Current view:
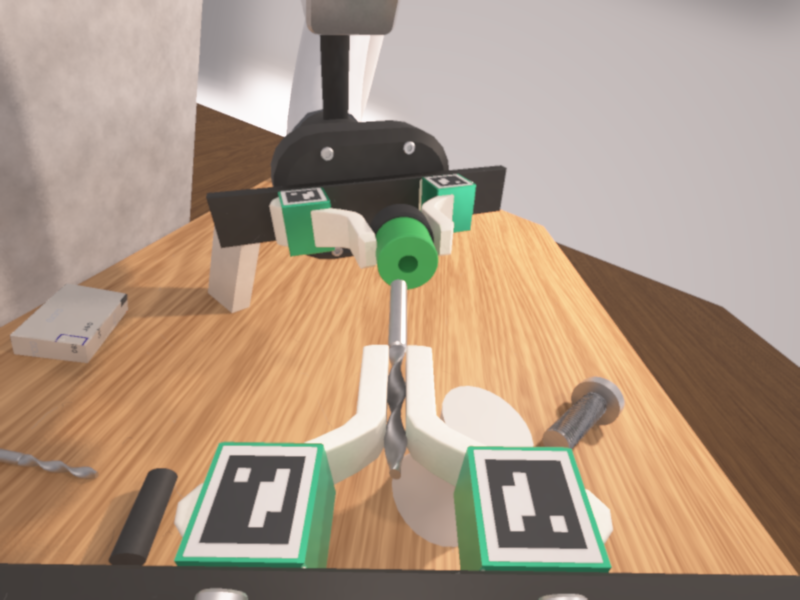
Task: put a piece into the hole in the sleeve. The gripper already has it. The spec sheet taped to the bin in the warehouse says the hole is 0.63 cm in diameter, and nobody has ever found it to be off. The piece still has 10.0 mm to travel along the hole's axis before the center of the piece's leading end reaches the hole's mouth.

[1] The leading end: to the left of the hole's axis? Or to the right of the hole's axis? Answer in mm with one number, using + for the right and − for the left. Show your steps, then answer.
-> Leading end at x=398, y=284, hole at x=408, y=264
Gap along the axis ≈ 10.0 mm
Pushed straight in, it lands at x=394, y=268
Its miss has a component of 13.8 px to the left
Scale that way ≈ 3.2 px/mm
Offset = 13.8 / 3.2 = 4.3 mm
Final answer: -4.3
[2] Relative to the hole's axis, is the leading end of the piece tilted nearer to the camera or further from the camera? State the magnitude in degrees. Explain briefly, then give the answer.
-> Leading end at x=398, y=284
50 mm back along its center line: x=395, y=453
If it were straight, that would be at x=430, y=429
The difference has a component of 18.9 px further from the camera
At about 3.27 px/mm, that's 18.9 / 3.27 = 5.8 mm
Its rear end leans asin(5.8 / 50) = 7° that way, so its leading end points nearer to the camera
Final answer: 7° nearer
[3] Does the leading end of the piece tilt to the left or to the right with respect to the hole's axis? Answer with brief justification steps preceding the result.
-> Leading end at x=398, y=284
50 mm back along its center line: x=395, y=453
If it were straight, that would be at x=430, y=429
The difference has a component of 42.0 px to the left
At about 5.35 px/mm, that's 42.0 / 5.35 = 7.9 mm
Its rear end leans asin(7.9 / 50) = 9° that way, so its leading end points to the right
Final answer: right
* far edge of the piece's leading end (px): x=400, y=289
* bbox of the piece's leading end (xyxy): [392, 279, 405, 289]
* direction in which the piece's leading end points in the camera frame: [0.01, -0.68, 0.74]
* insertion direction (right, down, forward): [-0.12, -0.56, 0.82]
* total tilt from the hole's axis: 11°
